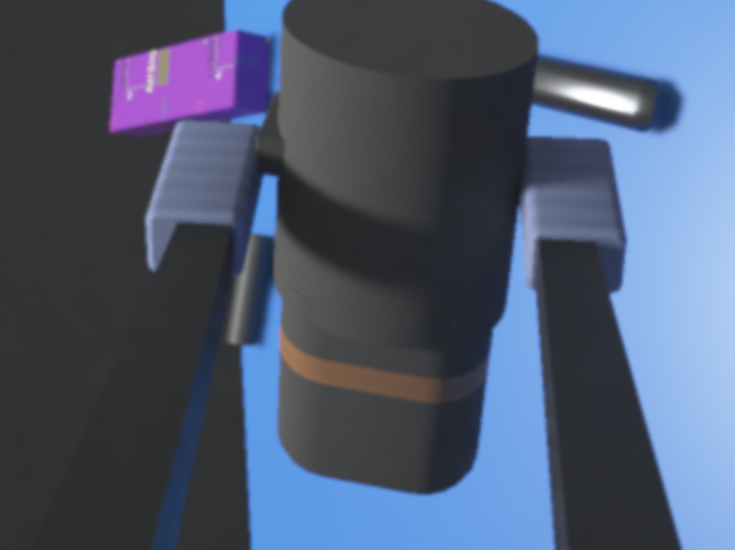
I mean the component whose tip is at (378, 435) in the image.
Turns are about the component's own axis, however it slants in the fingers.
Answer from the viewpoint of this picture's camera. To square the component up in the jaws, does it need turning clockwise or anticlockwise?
anticlockwise

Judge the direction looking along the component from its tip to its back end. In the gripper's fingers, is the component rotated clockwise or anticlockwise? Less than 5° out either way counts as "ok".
anticlockwise
